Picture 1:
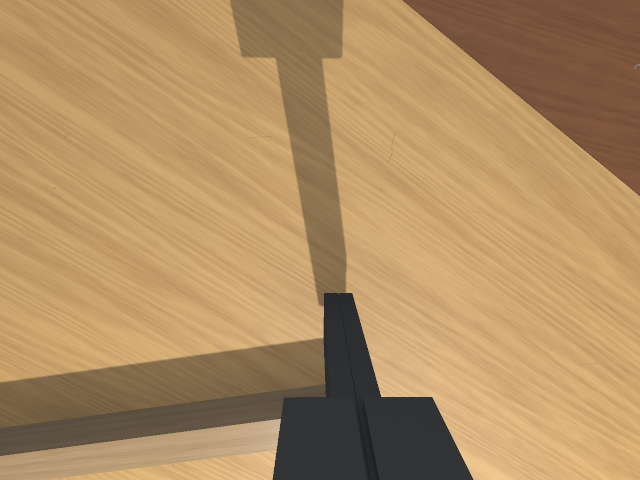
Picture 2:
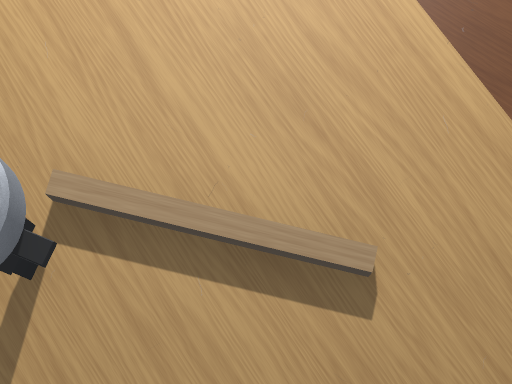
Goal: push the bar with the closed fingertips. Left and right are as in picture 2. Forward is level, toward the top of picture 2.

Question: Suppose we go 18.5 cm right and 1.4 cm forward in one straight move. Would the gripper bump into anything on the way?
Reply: Yes.
